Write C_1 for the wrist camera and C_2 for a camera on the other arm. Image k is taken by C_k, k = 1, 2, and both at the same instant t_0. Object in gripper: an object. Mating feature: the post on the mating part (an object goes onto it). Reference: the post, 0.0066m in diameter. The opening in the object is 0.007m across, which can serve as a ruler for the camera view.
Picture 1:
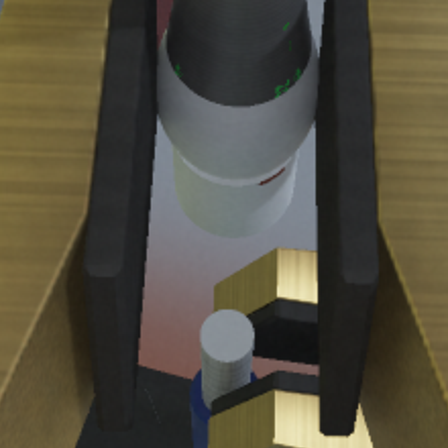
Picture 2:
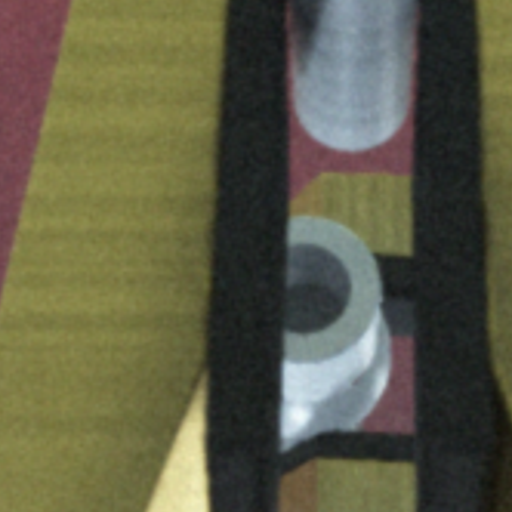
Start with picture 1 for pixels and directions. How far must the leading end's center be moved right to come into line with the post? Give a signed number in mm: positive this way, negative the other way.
-0.3
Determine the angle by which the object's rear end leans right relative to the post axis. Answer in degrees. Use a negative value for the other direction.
0
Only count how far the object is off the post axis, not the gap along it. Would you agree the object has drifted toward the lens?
No
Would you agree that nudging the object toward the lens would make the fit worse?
No
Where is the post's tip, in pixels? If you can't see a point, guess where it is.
(227,335)
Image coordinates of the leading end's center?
(234,182)
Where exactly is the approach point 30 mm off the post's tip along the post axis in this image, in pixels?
(229,259)
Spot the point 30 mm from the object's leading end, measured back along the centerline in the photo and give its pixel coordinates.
(238,45)
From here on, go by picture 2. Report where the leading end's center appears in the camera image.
(304,288)
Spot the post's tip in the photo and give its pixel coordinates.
(351,95)
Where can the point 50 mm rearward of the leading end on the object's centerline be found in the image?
(312,417)
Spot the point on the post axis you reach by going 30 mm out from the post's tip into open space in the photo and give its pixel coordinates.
(350,237)
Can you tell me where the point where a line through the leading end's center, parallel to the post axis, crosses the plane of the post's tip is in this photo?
(291,99)
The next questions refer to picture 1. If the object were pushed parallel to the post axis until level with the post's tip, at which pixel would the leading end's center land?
(230,308)
